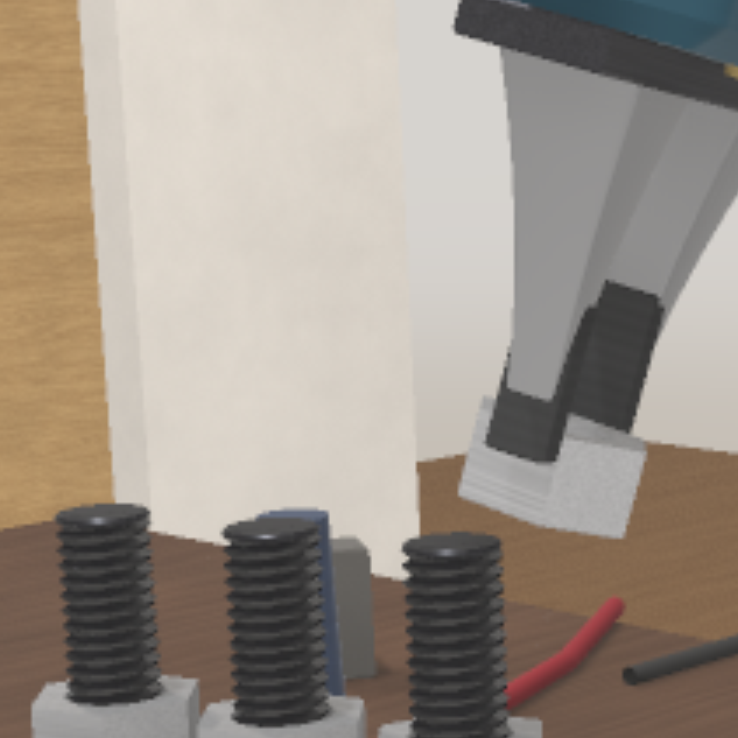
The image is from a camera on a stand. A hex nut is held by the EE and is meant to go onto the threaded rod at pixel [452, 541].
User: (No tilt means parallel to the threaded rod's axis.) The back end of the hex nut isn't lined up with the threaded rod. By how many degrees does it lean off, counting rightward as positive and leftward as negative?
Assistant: +17°
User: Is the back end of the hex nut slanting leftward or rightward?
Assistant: It slants rightward.
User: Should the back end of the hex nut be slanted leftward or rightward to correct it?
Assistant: It should be slanted leftward.
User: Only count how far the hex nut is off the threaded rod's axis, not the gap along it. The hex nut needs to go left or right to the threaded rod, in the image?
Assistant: Left
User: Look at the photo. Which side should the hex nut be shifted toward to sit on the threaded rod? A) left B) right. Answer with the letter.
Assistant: A
